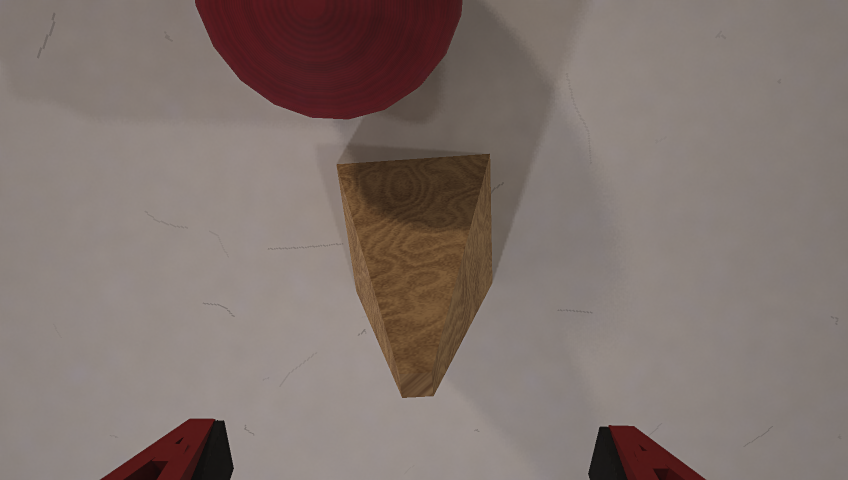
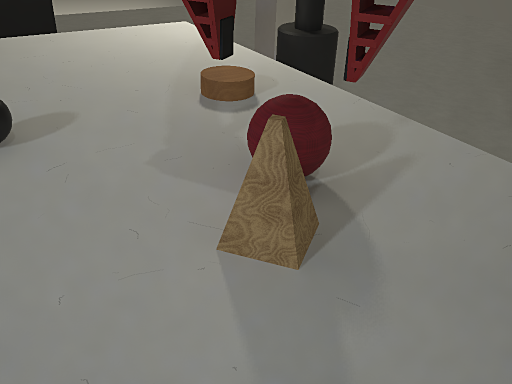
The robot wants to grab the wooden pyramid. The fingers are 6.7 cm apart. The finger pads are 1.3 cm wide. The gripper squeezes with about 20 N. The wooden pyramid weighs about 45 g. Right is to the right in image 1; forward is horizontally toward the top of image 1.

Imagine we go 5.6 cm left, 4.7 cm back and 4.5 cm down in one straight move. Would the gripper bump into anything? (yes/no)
no
